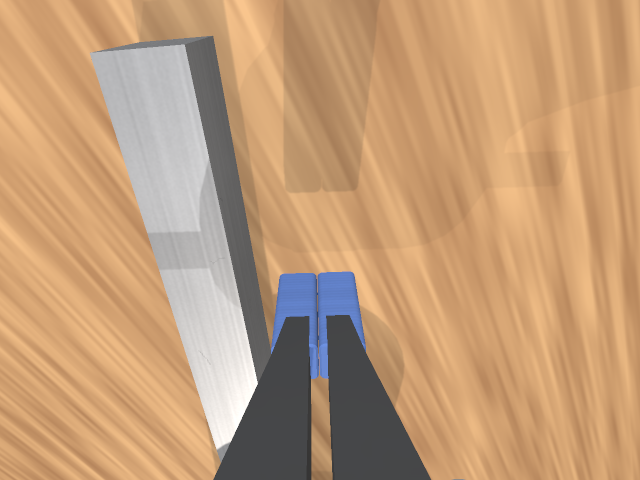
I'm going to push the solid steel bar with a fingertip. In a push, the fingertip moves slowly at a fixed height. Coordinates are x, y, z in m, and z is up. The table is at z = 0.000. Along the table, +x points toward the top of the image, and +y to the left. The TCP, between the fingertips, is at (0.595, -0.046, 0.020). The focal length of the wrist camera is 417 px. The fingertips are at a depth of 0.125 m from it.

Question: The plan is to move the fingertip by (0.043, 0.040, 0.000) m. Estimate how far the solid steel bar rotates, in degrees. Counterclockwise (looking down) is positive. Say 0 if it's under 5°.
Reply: 17

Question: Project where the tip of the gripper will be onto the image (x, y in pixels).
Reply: (154, 149)
